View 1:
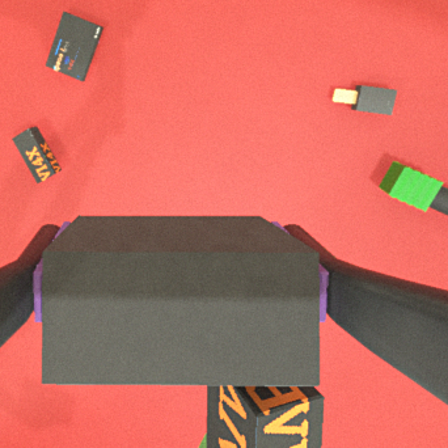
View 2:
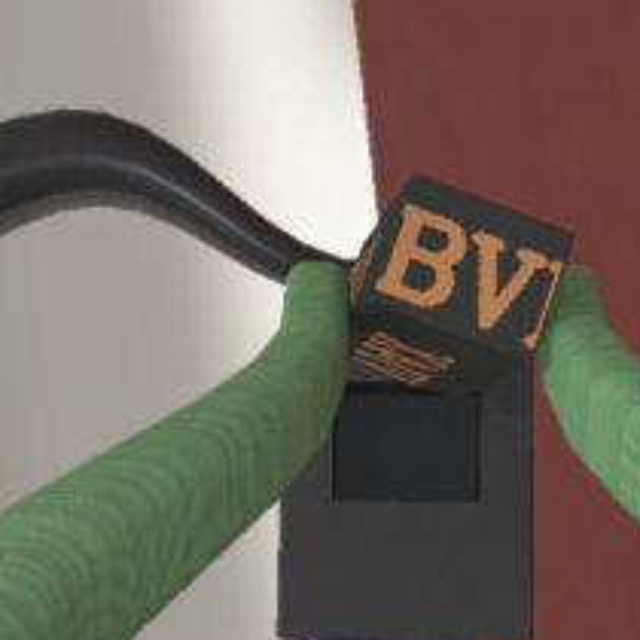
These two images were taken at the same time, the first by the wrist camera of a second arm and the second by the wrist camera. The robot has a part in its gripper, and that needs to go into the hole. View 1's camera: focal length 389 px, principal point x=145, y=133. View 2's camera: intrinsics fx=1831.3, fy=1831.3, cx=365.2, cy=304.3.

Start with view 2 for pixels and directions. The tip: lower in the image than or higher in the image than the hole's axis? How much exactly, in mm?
higher, 13.9 mm

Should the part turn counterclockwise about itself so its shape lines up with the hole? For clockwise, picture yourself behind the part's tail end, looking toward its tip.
yes

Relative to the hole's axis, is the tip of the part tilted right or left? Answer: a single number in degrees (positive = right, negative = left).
-8

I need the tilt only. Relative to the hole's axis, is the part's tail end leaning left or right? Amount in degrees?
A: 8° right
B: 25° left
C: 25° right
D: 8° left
A

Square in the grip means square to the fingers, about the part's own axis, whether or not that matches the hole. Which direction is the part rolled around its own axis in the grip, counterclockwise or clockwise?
clockwise
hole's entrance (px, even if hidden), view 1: x=188, y=336
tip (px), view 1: x=261, y=370
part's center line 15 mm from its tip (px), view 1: x=259, y=441
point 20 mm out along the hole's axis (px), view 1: x=189, y=442
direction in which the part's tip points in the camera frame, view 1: [0.00, -0.99, -0.11]
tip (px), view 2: x=409, y=322
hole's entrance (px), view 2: x=407, y=441
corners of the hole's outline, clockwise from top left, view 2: x=333, y=380, x=482, y=382, x=481, y=503, x=331, y=501
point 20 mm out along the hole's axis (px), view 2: x=409, y=428
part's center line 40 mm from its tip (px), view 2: x=471, y=268
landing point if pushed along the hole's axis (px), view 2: x=408, y=329
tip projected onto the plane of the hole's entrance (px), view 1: x=261, y=336
